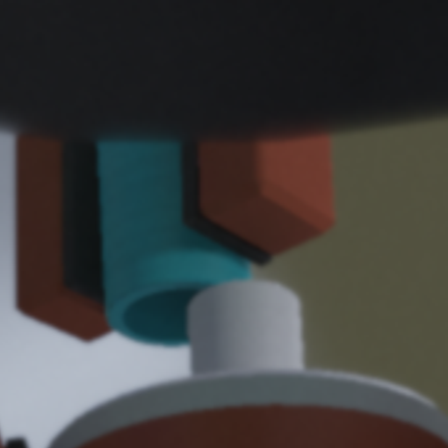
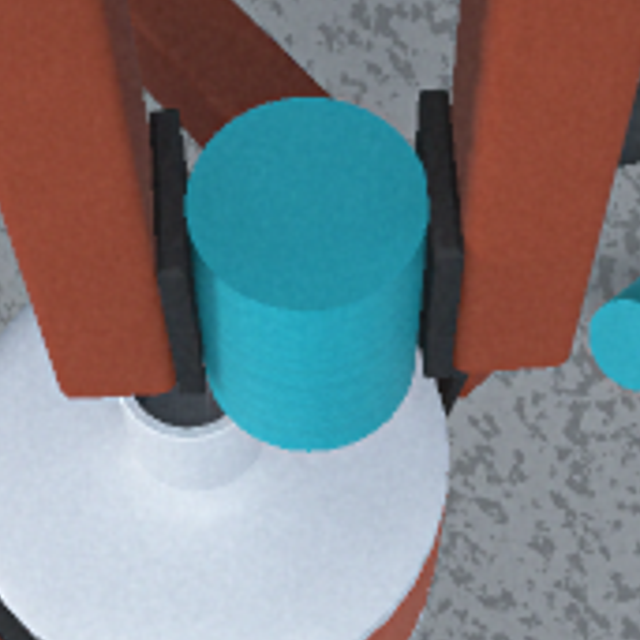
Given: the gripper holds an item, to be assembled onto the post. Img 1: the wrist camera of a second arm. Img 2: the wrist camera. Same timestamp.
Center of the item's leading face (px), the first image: (179, 316)
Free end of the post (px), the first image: (243, 306)
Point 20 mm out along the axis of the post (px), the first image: (235, 145)
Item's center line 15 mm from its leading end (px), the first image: (173, 198)
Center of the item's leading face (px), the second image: (310, 356)
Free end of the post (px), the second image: (188, 371)
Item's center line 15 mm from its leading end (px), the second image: (308, 269)
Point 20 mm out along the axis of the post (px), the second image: (172, 264)
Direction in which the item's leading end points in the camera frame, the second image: [0.05, 0.39, 0.92]
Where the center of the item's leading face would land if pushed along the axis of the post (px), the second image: (310, 369)
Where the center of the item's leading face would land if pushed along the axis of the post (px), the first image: (180, 338)
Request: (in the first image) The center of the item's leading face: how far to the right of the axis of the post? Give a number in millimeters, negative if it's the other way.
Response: -7
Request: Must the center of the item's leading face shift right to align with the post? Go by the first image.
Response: Yes
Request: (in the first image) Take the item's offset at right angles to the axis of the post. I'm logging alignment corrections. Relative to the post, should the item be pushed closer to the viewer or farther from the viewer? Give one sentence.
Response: It should be pushed closer to the viewer.
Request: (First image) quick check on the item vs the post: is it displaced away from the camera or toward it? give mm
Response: away from the camera, 7 mm
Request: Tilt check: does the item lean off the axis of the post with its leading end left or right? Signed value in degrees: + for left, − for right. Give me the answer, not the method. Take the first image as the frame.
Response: -1
